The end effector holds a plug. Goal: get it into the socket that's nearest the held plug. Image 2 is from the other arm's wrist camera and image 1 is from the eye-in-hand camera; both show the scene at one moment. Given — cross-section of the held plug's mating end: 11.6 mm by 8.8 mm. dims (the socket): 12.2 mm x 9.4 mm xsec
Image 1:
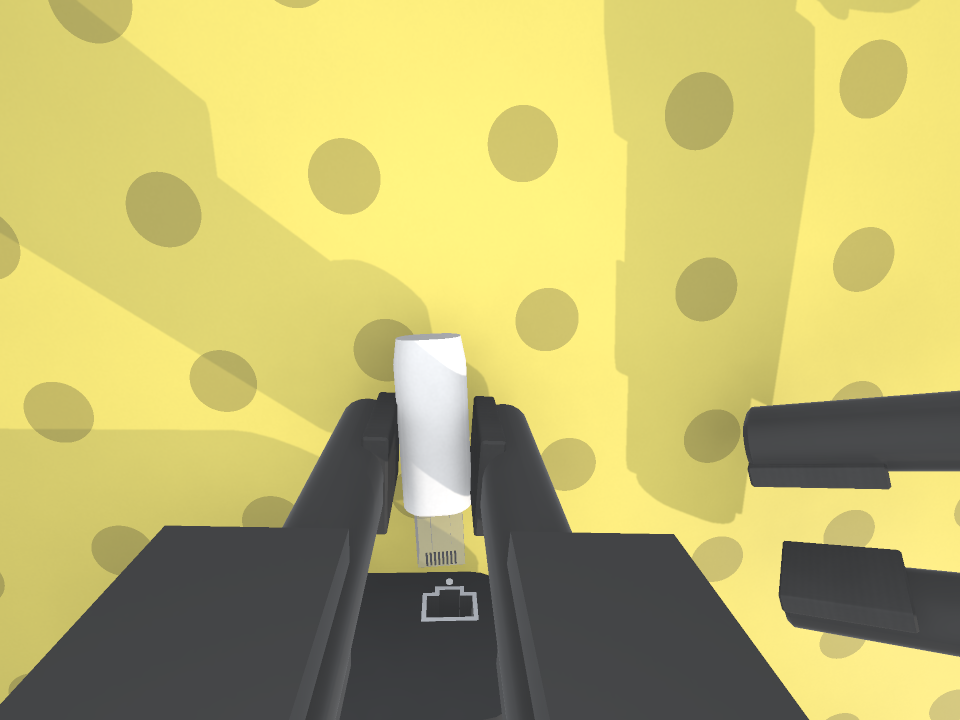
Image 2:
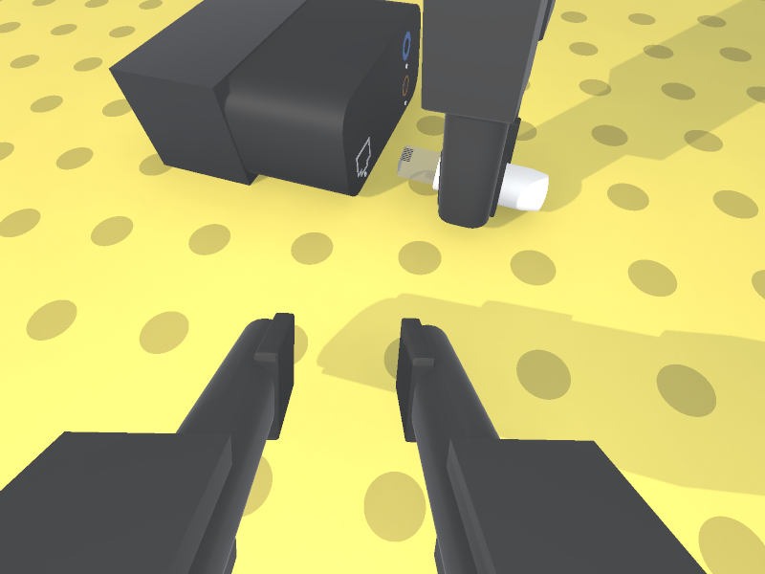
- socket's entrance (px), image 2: (363,157)
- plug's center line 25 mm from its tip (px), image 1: (436,465)
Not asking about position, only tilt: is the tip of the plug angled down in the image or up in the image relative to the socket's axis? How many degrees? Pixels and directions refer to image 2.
1 deg up
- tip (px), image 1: (441,558)
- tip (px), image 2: (400,160)
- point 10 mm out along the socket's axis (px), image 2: (386,162)
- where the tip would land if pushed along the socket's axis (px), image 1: (440,607)
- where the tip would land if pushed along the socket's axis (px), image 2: (365,152)
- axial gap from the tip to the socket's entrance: 15.1 mm
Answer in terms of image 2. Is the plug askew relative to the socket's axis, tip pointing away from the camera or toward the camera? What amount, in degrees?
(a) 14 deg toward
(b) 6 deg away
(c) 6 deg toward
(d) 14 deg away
c
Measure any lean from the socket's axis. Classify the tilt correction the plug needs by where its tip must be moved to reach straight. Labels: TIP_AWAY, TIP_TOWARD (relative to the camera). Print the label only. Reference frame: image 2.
TIP_AWAY
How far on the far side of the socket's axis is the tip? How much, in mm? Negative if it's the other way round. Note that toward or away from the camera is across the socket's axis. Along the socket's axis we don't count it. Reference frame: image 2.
1.5
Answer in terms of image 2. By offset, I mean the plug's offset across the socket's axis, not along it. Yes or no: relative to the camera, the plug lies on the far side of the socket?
Yes
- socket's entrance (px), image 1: (449,606)
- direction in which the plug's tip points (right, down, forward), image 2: [-0.96, -0.26, 0.10]
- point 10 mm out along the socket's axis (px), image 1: (450,574)
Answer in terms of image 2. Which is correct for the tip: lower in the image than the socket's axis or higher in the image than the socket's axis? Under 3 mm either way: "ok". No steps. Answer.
ok
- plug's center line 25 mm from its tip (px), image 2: (462,174)
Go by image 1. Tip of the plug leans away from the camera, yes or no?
No
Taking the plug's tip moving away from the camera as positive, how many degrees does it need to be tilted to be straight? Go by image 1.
5°
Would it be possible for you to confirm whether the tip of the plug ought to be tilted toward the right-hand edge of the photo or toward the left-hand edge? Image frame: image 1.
It ought to be tilted toward the left-hand edge.
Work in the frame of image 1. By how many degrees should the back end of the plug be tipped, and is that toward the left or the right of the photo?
4°, toward the right.
